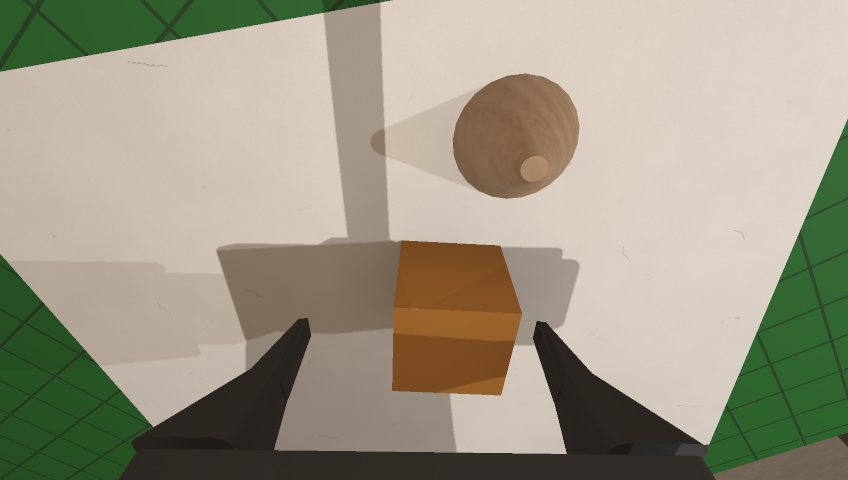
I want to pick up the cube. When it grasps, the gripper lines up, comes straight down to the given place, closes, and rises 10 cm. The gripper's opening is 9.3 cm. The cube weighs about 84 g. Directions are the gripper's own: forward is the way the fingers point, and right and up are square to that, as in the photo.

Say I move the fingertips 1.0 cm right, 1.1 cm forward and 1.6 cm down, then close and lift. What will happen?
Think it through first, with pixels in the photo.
Open fingertips: (343, 334) and (545, 337)
Their height above the table: 2.1 cm
Way in: clear.
The fingers overlap it by 2.5 cm from their tips.
Width at the pads: 4.5 cm
Once gripped, the pads press on it head-on.
Weight: about 84 g
Center of mass: (449, 314), 1.5 cm horizontally from the middle of where it's gripped
The pads can hold that.
Answer: It's held firmly, and lifts cleanly.
